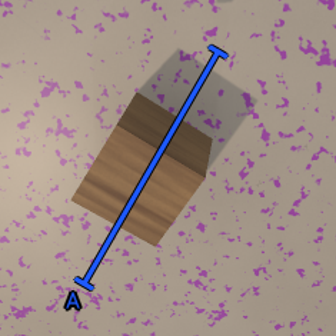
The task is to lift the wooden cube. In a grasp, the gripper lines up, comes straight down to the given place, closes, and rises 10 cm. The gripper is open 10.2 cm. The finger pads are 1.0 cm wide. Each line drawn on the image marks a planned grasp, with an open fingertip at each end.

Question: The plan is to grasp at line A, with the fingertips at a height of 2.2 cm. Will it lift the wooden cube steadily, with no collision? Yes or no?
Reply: Yes
